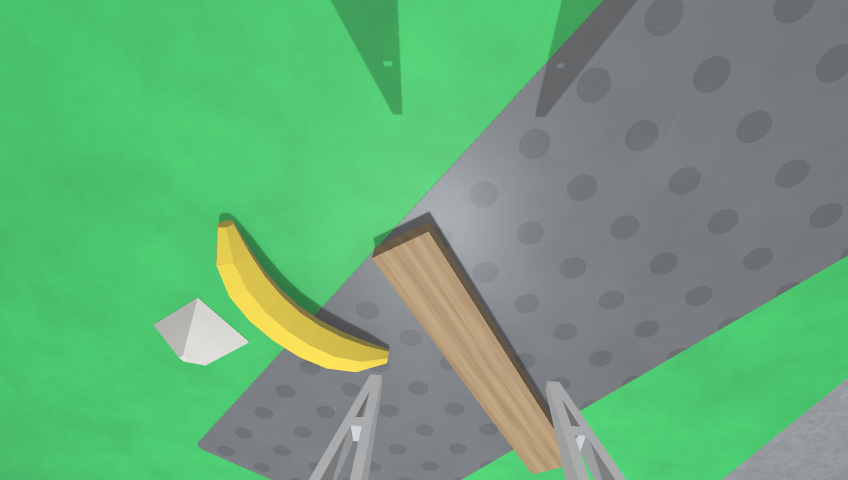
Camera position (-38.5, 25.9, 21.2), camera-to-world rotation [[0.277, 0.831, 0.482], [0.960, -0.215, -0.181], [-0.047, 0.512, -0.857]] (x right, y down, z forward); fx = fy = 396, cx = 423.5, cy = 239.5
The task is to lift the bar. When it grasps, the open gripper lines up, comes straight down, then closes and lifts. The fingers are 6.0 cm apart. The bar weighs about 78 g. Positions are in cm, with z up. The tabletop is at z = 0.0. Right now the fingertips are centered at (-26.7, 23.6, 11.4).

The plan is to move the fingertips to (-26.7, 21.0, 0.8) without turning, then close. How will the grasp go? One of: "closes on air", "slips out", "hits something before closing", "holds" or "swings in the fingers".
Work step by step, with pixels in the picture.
Open fingertips: (366, 244) and (465, 246)
Their height above the table: 0.8 cm
Way in: clear.
The fingers overlap it by 0.5 cm from their tips.
They meet a corner or a slope.
That's too steep for friction to hold.
Answer: slips out

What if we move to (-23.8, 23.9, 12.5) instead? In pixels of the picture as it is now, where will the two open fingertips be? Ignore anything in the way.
(412, 452) and (573, 459)

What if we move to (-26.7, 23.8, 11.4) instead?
(386, 378) and (551, 384)

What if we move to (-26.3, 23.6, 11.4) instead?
(386, 388) and (548, 394)

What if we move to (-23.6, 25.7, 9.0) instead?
(456, 374) and (591, 379)
